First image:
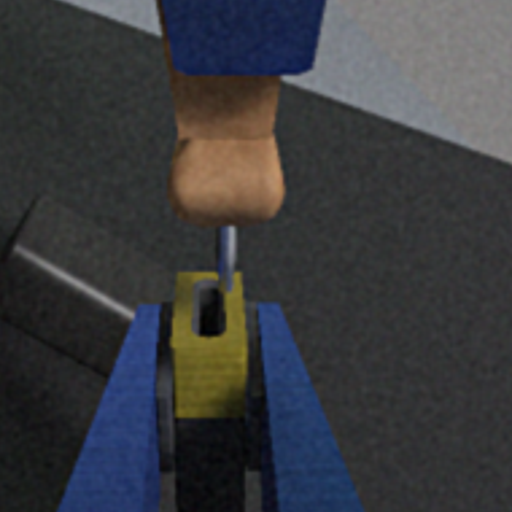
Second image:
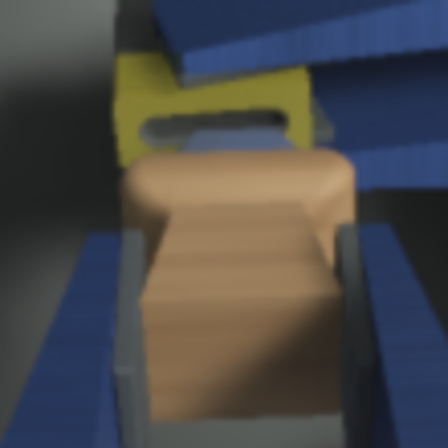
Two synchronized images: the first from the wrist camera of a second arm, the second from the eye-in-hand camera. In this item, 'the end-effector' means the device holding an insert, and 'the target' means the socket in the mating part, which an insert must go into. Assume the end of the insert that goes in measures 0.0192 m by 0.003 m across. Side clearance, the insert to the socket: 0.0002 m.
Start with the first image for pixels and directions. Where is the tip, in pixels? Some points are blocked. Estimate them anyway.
[225, 277]
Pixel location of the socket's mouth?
[208, 306]
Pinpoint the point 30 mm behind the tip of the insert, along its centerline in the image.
[225, 86]
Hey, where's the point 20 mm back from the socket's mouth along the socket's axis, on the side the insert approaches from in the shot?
[207, 190]
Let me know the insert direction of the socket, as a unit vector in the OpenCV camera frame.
[0.00, 0.91, 0.41]
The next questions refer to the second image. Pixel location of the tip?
[236, 135]
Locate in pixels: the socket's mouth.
[214, 127]
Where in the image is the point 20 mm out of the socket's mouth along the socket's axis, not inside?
[221, 212]
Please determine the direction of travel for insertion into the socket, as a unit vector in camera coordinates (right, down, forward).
[-0.08, -0.60, 0.79]
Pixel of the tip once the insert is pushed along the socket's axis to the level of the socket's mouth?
[233, 109]
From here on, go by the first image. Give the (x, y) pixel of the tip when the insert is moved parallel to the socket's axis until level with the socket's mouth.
[226, 314]
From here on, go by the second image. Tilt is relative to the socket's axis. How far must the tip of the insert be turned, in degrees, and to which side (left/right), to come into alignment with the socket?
3 degrees, left
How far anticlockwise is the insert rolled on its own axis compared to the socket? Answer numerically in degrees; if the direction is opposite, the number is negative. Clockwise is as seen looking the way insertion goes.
-2
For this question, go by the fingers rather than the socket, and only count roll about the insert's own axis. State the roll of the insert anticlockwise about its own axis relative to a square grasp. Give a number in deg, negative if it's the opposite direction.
0
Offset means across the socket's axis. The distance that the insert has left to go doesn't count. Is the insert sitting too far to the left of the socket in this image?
No
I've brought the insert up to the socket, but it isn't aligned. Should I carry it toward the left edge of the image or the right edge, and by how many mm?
The left edge, 3 mm
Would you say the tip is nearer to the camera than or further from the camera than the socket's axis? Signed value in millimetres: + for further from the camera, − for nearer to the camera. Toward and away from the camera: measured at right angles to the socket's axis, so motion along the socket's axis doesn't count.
-3
